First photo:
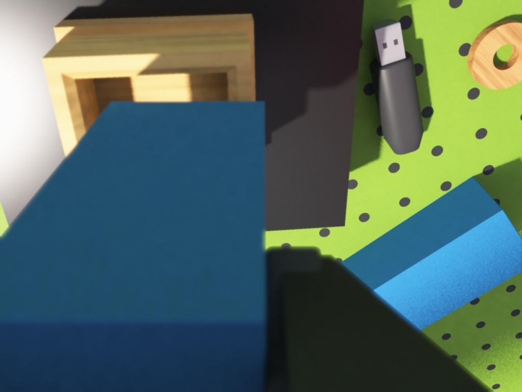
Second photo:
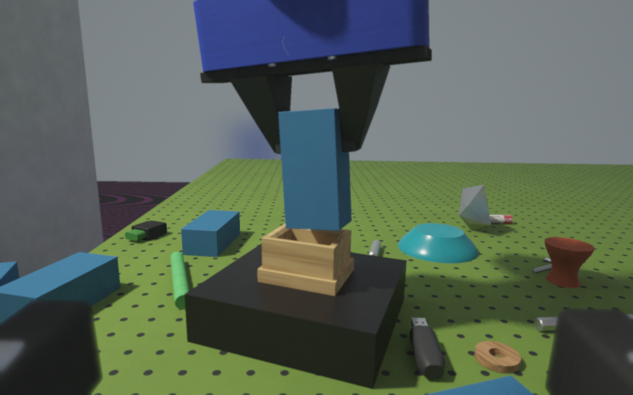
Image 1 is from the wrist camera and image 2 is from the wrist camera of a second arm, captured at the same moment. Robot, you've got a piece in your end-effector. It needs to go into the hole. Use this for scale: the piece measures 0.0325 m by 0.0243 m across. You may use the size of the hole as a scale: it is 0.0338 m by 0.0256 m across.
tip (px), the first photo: (192, 153)
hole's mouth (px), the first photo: (158, 131)
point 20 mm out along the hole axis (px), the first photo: (148, 173)
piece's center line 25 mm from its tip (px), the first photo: (174, 211)
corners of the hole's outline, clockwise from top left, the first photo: (72, 81), (228, 75), (233, 175), (94, 183)
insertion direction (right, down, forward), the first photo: [-0.09, -0.52, 0.85]
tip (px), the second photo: (319, 224)
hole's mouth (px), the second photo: (308, 233)
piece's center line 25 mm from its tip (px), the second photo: (317, 182)
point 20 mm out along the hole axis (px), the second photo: (308, 201)
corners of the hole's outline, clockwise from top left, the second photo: (273, 236), (291, 225), (341, 231), (327, 244)
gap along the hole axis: 0.7 cm
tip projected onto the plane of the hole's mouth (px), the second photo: (319, 236)
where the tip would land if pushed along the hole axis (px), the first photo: (193, 139)

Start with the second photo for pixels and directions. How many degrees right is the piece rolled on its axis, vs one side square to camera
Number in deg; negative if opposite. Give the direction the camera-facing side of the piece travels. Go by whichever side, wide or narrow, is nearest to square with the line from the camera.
-21.4

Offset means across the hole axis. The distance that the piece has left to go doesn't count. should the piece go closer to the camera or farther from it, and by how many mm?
farther from the camera, 5 mm

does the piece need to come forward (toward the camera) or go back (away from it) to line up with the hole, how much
back, 5 mm

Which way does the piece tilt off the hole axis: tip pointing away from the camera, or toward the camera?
toward

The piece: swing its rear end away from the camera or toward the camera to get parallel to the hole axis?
toward

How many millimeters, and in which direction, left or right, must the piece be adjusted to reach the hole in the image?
7 mm, left

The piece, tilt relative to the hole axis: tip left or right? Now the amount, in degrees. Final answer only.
3.9° right
